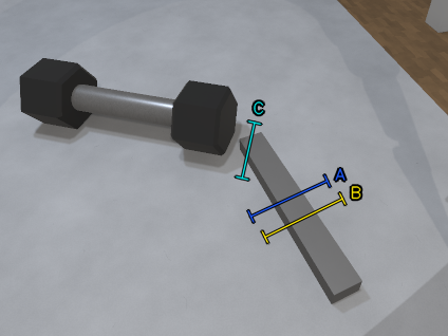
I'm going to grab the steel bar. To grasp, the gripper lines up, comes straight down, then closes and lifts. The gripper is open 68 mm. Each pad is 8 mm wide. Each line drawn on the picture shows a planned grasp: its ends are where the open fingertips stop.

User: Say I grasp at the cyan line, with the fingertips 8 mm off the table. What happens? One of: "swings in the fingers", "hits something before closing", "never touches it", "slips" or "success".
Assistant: slips
